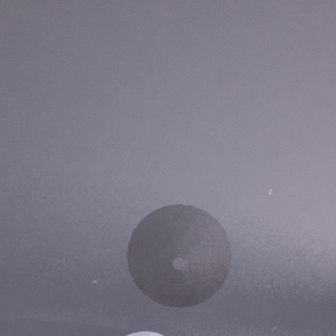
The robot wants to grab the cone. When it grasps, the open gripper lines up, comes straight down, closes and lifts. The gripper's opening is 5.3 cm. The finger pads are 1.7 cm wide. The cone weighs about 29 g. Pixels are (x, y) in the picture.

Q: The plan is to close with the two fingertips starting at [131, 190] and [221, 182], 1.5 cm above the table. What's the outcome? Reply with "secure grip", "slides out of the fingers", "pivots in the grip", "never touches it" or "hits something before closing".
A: never touches it
